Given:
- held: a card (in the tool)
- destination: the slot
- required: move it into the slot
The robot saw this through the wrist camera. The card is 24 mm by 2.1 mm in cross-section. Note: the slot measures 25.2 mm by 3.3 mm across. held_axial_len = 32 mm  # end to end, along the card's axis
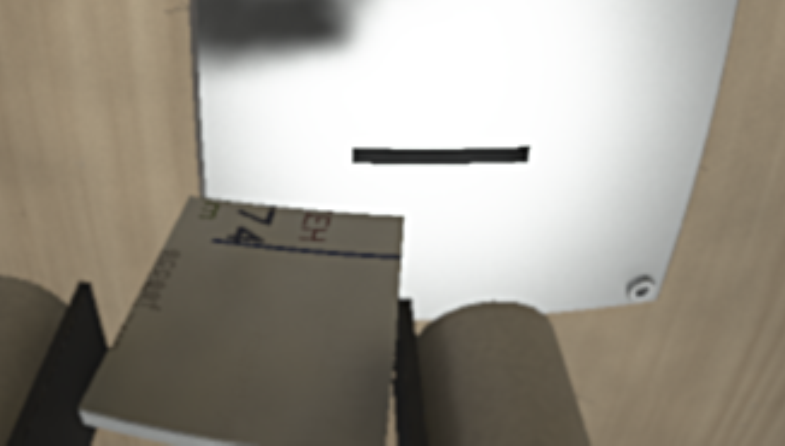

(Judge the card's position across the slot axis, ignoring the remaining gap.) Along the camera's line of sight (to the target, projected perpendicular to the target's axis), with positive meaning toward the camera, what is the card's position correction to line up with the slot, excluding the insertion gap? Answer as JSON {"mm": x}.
{"mm": -6.8}
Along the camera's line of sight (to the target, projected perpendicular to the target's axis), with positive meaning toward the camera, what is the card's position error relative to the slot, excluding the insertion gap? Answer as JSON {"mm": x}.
{"mm": 6.8}
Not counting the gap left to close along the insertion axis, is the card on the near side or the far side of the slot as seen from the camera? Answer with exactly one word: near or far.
near
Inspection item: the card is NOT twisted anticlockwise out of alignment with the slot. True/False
False
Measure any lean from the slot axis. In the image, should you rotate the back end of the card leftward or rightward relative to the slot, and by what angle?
Rightward, 6°
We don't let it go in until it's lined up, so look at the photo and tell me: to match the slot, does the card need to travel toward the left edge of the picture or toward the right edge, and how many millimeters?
Toward the right edge, 18.2 mm
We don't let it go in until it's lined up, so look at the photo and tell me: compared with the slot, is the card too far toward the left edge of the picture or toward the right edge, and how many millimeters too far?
Toward the left edge, 18.2 mm
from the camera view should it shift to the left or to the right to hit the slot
to the right
